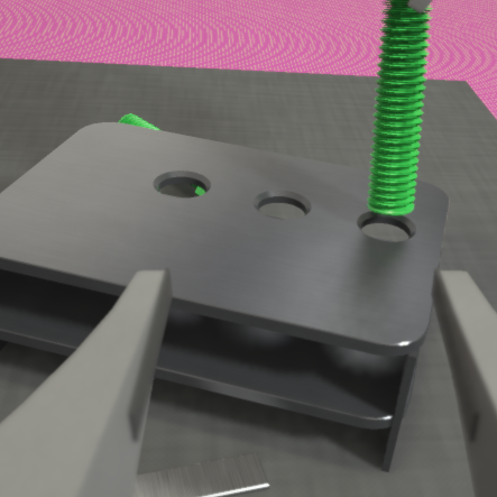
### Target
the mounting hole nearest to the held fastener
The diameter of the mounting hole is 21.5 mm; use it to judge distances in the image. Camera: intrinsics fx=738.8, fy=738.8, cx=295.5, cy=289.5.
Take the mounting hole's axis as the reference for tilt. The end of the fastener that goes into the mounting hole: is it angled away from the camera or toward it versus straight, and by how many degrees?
Toward the camera, 11°

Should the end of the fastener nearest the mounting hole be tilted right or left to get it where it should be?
left

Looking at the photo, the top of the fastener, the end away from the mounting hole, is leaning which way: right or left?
left

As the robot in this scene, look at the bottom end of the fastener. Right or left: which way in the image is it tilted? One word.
right
